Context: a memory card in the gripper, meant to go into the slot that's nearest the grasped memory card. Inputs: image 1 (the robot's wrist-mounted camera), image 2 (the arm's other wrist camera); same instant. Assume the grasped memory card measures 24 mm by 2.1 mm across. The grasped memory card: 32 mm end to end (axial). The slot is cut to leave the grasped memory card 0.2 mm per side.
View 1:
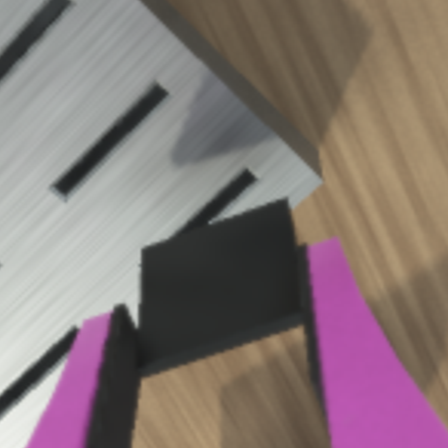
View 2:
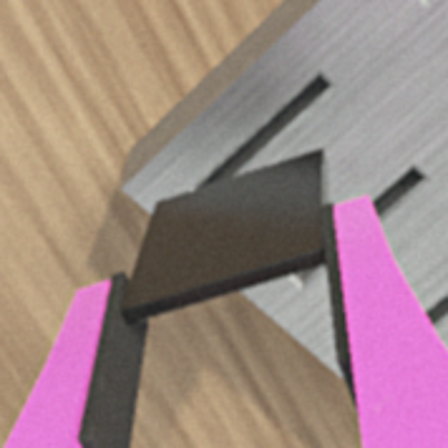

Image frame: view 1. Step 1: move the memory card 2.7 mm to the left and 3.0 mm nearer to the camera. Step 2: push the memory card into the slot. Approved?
Not yet. That move goes the wrong way. Swing the memory card's back end 4 degrees to the left and 3 degrees nearer to the camera, pivoting on its leading end. Twist it 24 degrees anticlockwise, as seen from its back end. Move the memory card 2.7 mm to the left and 3.0 mm further from the camera. Then guide it straight in.
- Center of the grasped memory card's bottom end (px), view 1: [215, 227]
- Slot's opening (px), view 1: [199, 223]
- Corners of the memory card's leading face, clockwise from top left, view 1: [141, 247], [286, 195], [291, 207], [146, 258]
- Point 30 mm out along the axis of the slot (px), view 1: [190, 314]
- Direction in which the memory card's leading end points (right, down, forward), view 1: [-0.05, -0.53, 0.85]
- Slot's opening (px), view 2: [261, 140]
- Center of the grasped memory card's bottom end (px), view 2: [240, 181]
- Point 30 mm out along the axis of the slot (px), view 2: [265, 242]
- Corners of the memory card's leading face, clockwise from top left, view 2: [156, 201], [322, 146], [328, 161], [161, 214]
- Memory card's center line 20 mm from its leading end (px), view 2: [230, 243]
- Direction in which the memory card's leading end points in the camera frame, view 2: [0.06, -0.43, 0.90]
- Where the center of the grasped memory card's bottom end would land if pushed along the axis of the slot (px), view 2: [241, 158]
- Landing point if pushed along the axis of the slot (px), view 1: [216, 208]
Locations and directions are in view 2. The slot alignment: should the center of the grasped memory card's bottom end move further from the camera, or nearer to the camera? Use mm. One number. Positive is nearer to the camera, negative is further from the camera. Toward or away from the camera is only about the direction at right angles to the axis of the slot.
2.8
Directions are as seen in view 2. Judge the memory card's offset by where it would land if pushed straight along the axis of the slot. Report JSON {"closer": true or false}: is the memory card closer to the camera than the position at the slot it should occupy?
{"closer": false}
